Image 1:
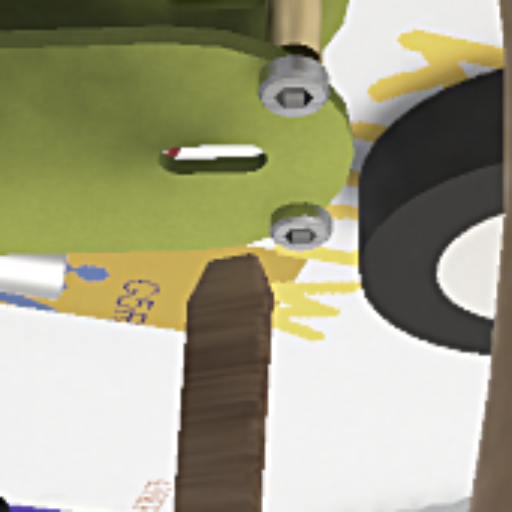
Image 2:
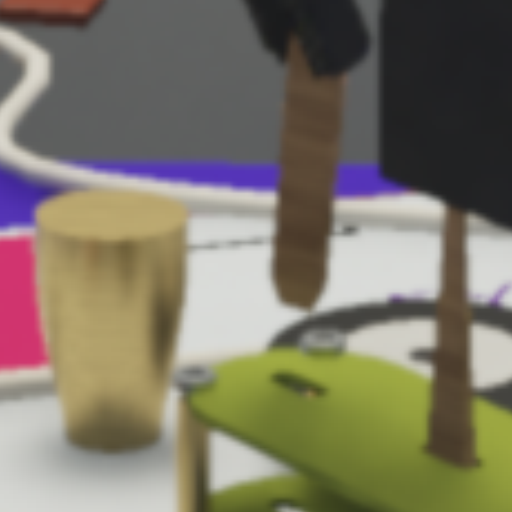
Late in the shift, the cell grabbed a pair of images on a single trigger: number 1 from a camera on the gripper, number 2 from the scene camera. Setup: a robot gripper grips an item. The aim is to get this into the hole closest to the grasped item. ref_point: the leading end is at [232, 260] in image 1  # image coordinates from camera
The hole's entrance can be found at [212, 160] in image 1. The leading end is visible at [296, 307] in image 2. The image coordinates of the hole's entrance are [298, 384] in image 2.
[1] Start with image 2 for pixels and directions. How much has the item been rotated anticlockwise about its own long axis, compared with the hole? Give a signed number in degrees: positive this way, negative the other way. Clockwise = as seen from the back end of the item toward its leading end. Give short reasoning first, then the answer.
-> Across its leading end, its midline runs from [279, 302] to [313, 312]
Matched to the hole, that would run from [284, 301] to [308, 313]
So it's rolled about 23° anticlockwise
=> 23

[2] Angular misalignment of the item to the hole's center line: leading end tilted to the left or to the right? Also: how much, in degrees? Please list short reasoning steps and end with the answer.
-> Leading end at [296, 307]
30 mm back along its center line: [313, 105]
If it were straight, that would be at [297, 103]
The difference has a component of 16.3 px to the right
At about 7.22 px/mm, that's 16.3 / 7.22 = 2.3 mm
Its back end leans asin(2.3 / 30) = 4° that way, so its leading end points to the left
=> Left, 4°

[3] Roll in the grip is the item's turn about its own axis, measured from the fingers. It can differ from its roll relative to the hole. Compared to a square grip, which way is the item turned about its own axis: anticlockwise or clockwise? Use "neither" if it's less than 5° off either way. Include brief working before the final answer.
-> Across its leading end, its midline runs from [279, 302] to [313, 312]
Square in the fingers, that would run from [285, 301] to [306, 314]
So it's rolled about 27° anticlockwise
=> Anticlockwise

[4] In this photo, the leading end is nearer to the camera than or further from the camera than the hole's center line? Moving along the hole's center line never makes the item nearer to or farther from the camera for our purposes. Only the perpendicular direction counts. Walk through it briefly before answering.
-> Image 2: leading end at [296, 307], hole at [298, 384]
Image 1: leading end at [232, 260], hole at [212, 160]
Let g be the gap along the axis, d the offset away from image 2's camera, and s the offset to the right in image 2
s ≈ -0.5 mm
In image 2 it looks 10.7 mm out along the axis: 0.93 g + 0.36 d = 10.7
In image 1 it looks 2.1 mm across the axis (right is positive): 0.84 d - 0.54 s = 2.1
Solving: g = 10.7 mm, d = 2.2 mm
=> Further

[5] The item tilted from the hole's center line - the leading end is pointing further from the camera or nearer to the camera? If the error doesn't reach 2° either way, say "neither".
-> neither
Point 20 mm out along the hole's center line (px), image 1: [209, 343]
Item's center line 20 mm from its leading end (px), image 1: [220, 455]
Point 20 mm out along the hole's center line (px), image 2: [299, 249]
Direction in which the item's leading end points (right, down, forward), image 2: [-0.08, 0.95, 0.29]
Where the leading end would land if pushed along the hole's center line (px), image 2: [295, 378]
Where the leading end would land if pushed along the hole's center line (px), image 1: [234, 165]
